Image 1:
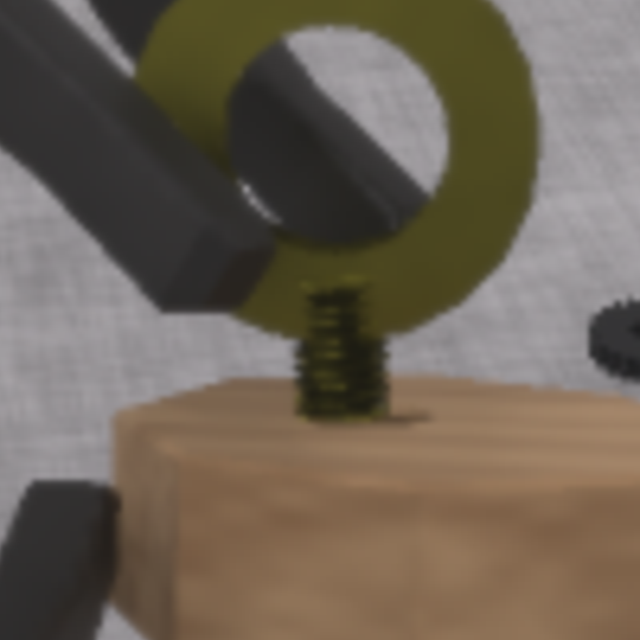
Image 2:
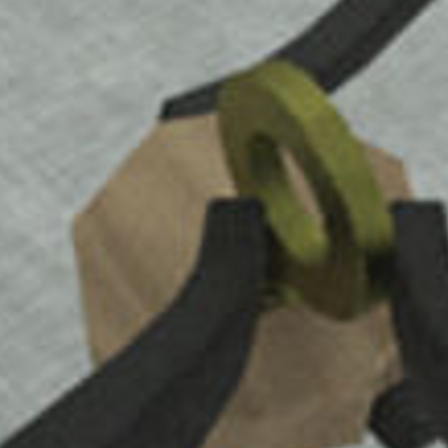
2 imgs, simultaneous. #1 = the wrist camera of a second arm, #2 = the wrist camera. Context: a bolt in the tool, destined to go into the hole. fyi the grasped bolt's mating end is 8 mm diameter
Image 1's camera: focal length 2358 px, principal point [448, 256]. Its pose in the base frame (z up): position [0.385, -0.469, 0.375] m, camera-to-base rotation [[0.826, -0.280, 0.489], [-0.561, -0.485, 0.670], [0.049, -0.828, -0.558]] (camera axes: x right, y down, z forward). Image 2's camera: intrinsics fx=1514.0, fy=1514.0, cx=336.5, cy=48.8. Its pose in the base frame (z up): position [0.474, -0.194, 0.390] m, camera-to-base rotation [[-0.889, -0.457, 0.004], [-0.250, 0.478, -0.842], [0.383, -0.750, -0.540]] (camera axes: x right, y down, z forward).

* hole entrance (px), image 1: [372, 414]
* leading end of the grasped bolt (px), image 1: [343, 413]
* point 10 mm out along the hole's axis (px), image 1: [377, 292]
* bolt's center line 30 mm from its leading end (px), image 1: [332, 38]
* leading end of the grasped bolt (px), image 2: [285, 280]
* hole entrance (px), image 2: [254, 283]
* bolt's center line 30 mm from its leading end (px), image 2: [309, 156]
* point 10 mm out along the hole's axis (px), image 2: [251, 245]
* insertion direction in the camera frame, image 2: [-0.01, 0.60, 0.80]
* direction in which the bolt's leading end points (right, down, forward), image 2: [-0.12, 0.60, 0.79]
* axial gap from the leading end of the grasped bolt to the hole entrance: 0.1 cm
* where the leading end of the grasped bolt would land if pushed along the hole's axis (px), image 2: [285, 282]
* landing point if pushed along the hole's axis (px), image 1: [342, 420]
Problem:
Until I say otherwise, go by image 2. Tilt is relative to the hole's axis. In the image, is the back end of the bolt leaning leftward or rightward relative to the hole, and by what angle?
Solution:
Rightward, 6°
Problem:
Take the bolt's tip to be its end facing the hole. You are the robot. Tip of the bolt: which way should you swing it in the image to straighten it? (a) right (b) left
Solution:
a
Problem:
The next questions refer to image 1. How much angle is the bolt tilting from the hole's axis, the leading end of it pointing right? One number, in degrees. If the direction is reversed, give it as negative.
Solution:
4
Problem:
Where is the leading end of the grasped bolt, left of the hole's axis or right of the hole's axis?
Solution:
left
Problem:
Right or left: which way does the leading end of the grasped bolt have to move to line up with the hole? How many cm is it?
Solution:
right, 0.2 cm
